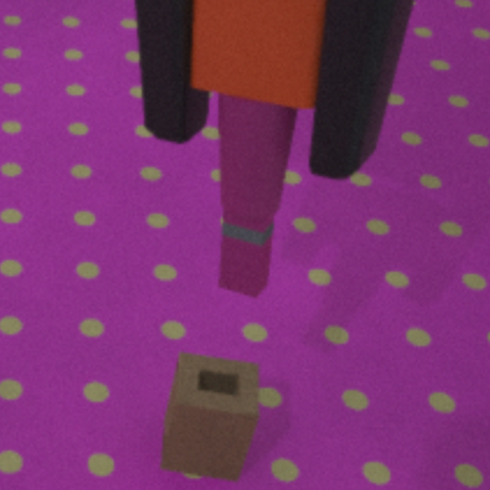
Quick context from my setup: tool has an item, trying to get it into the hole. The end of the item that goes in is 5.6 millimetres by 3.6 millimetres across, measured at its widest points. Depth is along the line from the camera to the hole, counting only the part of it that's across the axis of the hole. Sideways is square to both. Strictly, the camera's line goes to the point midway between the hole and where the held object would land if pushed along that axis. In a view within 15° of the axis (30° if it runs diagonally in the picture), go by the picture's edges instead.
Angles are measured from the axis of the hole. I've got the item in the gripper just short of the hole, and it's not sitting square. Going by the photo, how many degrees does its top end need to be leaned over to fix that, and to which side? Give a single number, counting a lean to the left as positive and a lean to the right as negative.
-9°
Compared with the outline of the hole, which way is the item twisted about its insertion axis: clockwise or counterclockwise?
It's twisted clockwise.
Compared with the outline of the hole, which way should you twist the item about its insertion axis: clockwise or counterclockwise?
Twist it counterclockwise.
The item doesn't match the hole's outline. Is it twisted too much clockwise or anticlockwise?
clockwise
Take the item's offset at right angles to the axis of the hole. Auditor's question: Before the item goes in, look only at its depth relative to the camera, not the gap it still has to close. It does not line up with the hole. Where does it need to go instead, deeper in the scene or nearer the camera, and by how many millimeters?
Deeper in the scene, 2.0 mm
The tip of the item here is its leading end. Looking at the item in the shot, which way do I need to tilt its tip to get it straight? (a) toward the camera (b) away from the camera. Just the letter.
b
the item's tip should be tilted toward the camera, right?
no
